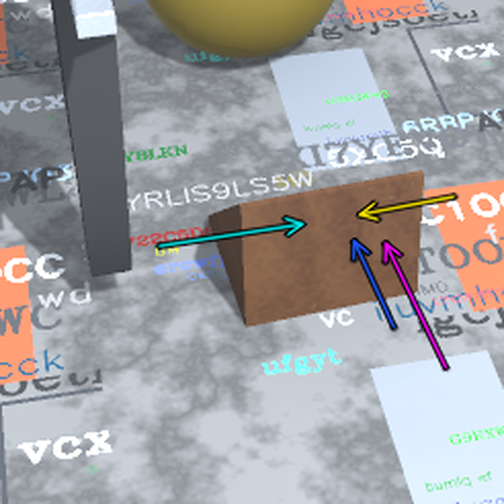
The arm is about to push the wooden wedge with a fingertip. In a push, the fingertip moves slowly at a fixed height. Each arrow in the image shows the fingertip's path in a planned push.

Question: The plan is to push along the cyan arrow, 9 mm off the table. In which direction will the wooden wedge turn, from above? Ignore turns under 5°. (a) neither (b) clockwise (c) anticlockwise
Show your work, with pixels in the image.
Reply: The push goes from (159, 246) to (302, 224).
In the image, it goes mostly right.
The center of mass is at (316, 232). Projected to the push's height, it's at (316, 248).
The push's line passes above the center of mass.
Pushing right, above the center of mass, turns it clockwise.
Answer: b
